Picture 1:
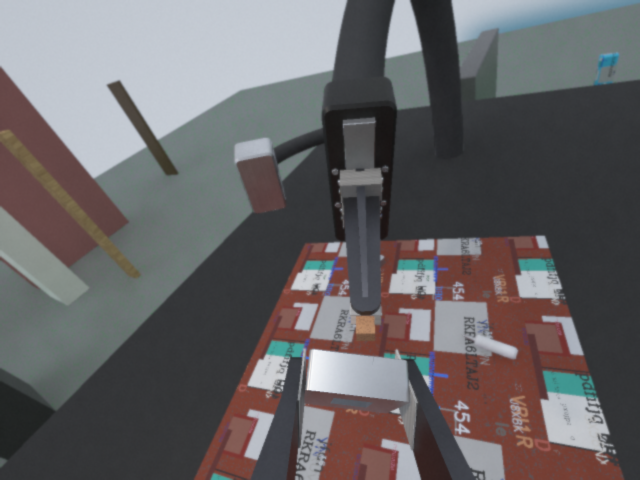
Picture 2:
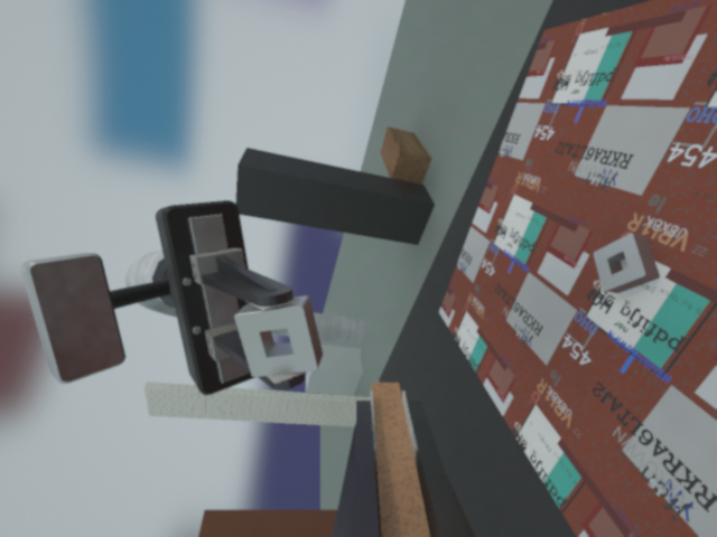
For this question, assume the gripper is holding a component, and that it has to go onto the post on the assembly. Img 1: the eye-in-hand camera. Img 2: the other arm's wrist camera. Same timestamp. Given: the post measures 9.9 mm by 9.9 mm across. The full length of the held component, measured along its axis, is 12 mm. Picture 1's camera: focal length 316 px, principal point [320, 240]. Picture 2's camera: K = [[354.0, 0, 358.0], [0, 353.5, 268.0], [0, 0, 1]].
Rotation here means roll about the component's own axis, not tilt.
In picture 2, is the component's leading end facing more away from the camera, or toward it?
toward

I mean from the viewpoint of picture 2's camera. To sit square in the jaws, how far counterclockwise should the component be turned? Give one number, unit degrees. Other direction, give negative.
-4
